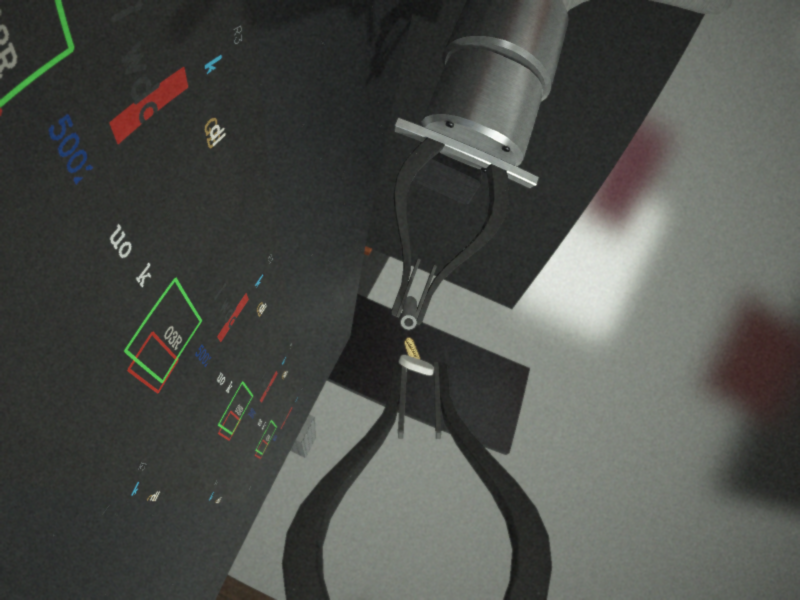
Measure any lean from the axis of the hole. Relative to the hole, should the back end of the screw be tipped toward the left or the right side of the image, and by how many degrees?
Toward the left side, 5.7 degrees
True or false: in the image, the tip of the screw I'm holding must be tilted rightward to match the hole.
True
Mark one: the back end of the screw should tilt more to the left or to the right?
left
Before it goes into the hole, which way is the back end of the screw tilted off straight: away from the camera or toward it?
The back end is tilted 13.5° toward the camera.
